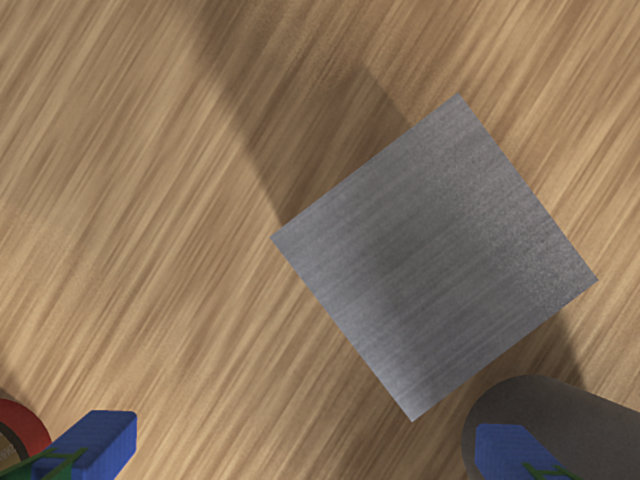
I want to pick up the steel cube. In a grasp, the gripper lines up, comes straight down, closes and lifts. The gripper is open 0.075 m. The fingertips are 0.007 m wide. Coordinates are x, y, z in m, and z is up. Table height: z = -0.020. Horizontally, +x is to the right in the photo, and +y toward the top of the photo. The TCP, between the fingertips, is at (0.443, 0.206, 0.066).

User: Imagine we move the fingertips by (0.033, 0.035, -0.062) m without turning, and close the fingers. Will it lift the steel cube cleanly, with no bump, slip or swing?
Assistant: No.

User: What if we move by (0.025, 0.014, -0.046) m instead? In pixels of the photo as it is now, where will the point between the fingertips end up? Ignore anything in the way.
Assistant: (387, 331)

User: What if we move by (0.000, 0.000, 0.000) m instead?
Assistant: (306, 438)

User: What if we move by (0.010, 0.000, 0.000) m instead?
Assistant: (352, 438)
